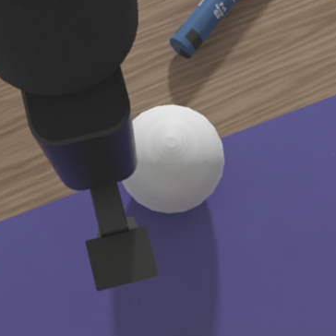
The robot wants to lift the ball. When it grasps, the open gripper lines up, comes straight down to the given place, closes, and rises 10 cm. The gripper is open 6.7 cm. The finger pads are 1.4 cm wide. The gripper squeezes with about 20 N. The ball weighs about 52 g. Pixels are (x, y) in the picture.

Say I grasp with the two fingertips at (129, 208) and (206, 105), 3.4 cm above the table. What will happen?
It's held firmly, and lifts cleanly.
